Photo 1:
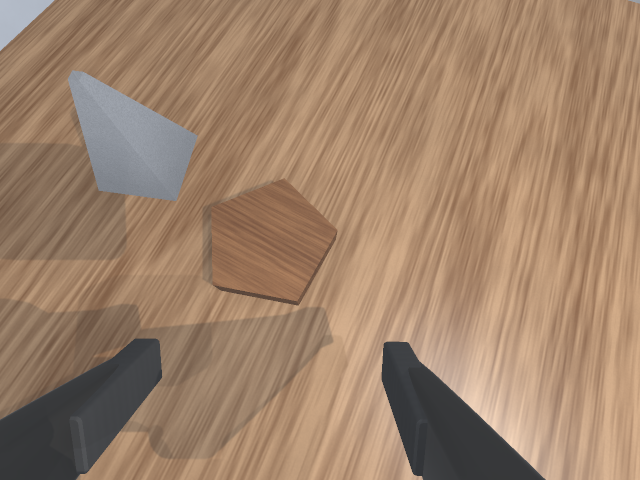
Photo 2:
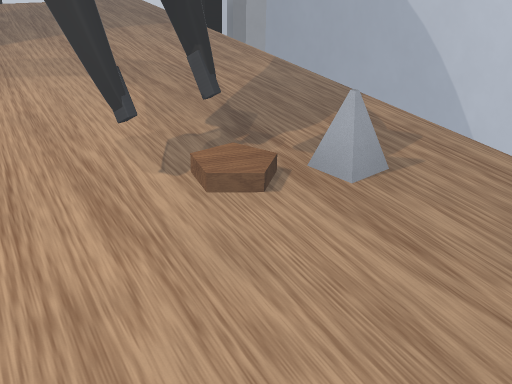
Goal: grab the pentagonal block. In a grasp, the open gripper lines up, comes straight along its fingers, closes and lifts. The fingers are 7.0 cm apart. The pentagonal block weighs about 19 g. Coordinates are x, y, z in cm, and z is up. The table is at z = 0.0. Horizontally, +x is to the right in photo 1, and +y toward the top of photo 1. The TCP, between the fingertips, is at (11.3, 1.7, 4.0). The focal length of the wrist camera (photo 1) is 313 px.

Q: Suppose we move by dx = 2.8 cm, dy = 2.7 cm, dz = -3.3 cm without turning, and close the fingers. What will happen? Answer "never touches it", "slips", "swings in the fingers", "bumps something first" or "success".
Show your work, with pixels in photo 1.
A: Open fingertips: (268, 293) and (424, 295)
Their height above the table: 0.7 cm
Way in: a finger hits the pentagonal block at (264, 294).
Answer: bumps something first
